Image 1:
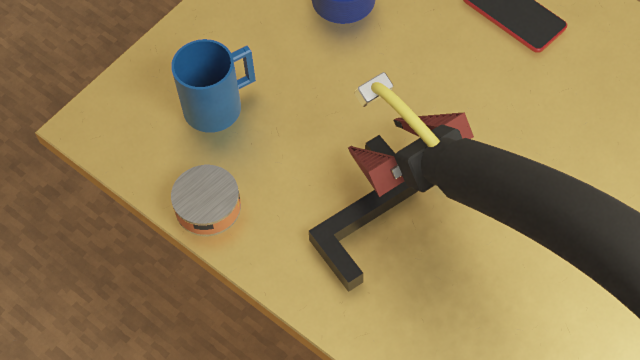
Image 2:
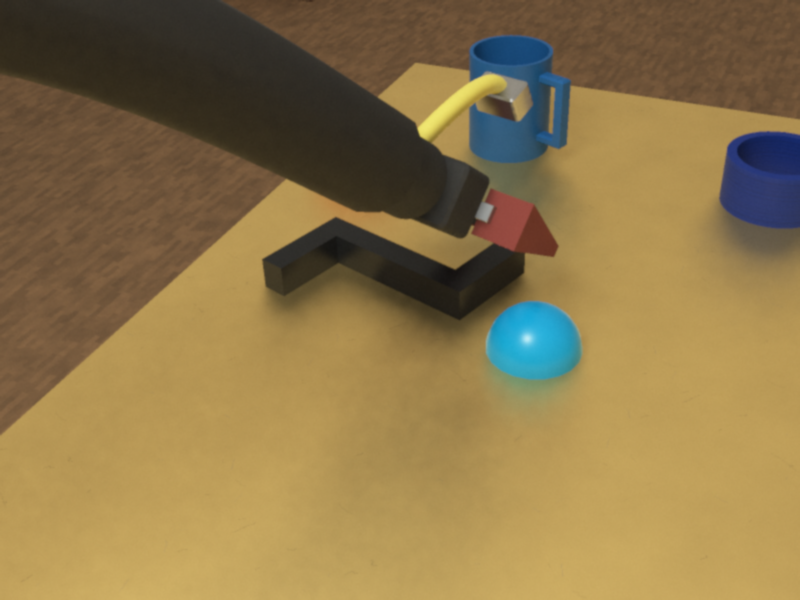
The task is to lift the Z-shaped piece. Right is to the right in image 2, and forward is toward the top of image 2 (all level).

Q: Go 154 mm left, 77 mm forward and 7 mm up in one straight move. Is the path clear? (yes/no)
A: yes
